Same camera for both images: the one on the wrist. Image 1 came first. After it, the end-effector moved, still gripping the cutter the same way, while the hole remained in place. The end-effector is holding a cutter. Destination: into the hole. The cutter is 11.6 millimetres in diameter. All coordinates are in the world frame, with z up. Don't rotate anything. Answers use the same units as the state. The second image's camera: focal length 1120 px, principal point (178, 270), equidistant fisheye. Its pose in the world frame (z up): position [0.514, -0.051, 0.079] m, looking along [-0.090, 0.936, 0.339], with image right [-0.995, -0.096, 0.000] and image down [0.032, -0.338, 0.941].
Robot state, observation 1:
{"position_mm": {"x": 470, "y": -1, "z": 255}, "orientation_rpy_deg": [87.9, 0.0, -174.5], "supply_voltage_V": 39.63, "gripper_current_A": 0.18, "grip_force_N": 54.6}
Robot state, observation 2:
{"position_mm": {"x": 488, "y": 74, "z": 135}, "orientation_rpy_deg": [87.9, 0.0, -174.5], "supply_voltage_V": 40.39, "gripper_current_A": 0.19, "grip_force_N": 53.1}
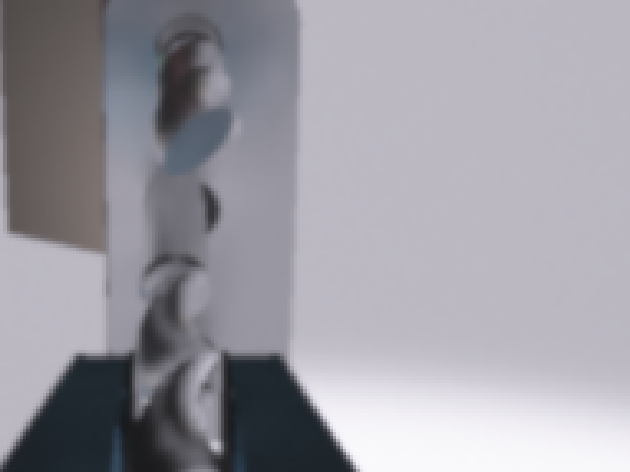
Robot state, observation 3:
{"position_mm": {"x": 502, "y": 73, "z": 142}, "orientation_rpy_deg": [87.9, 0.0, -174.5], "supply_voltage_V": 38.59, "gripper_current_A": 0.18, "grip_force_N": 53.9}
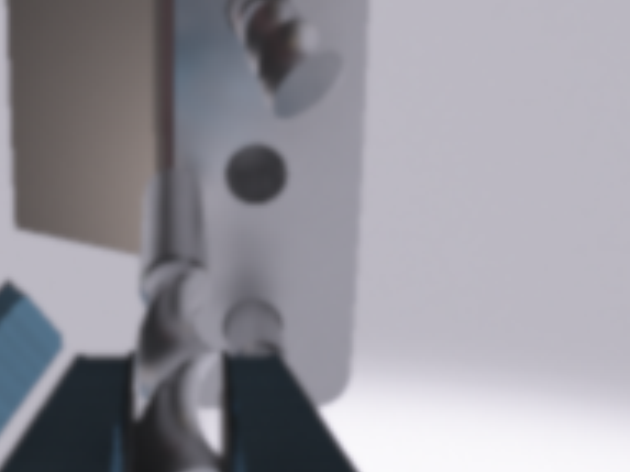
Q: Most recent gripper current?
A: 0.18 A
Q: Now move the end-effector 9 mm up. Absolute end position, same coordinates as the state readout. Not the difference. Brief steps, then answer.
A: Now at {"x": 502, "y": 73, "z": 142}
Move by {"x": 0, "y": 0, "z": 9}
x: 502 + 0 = 502
y: 73 + 0 = 73
z: 142 + 9 = 151
So: {"x": 502, "y": 73, "z": 151}
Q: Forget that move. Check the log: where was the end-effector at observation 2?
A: {"x": 488, "y": 74, "z": 135}
